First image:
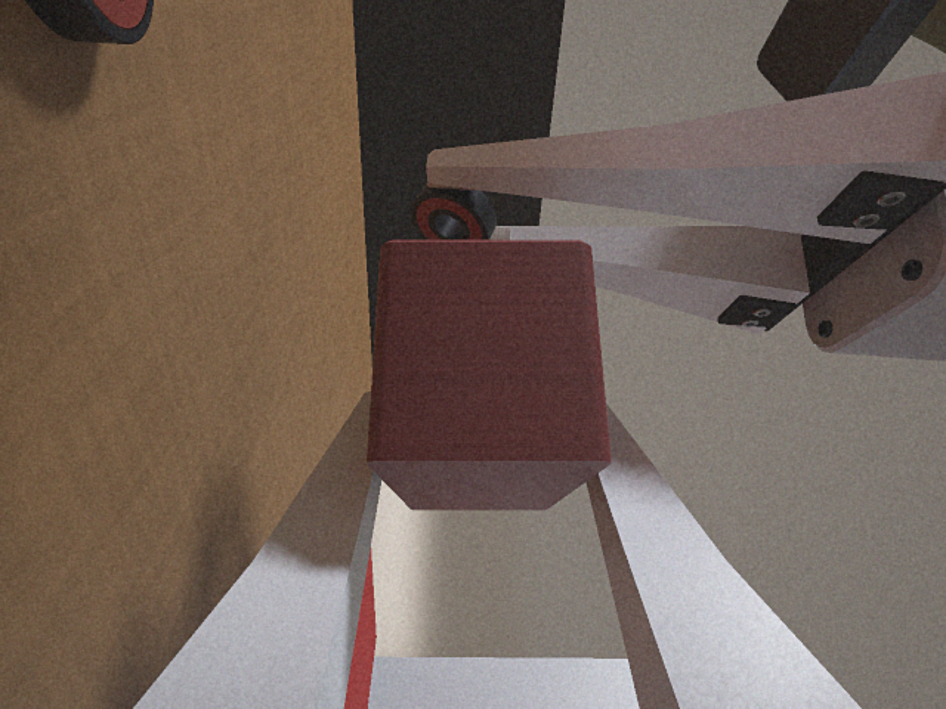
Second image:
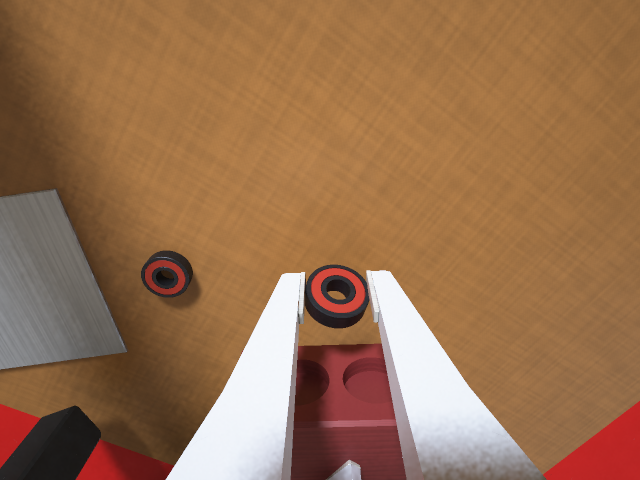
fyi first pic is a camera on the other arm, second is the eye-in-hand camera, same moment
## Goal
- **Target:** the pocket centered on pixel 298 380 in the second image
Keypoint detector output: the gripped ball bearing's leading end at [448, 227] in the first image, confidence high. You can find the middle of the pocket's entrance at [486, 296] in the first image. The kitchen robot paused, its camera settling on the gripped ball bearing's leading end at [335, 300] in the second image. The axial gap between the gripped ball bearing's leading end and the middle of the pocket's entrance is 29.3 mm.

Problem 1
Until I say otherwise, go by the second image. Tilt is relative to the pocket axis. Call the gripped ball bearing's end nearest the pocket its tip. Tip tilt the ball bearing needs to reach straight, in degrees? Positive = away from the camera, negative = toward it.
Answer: -23°
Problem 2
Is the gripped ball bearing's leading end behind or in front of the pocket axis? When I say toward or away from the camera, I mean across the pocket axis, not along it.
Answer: Behind
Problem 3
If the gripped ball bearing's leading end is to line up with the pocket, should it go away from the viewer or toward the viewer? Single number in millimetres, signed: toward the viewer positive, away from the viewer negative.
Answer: +8.9
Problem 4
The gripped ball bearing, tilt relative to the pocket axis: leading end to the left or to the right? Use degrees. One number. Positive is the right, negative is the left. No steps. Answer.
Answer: -9
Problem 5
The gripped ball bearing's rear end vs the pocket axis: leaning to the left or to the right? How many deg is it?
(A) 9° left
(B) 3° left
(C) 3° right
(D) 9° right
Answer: D
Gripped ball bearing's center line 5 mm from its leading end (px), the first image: [455, 215]
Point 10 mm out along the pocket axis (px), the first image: [485, 259]
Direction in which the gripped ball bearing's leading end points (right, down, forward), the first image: [-0.39, 0.78, -0.49]
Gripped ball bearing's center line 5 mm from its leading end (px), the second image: [337, 292]
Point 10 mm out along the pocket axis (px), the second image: [296, 360]
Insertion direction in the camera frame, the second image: [0.04, 0.91, 0.40]
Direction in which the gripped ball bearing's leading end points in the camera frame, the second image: [-0.13, 0.68, 0.72]
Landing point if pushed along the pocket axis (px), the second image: [336, 362]
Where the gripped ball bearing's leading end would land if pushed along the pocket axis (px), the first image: [447, 322]
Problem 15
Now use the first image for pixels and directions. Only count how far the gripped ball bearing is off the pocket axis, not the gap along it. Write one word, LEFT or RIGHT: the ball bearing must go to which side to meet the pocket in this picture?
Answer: RIGHT
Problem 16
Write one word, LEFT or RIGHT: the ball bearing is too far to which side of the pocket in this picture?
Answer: LEFT
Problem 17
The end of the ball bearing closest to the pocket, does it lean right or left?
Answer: It leans left.
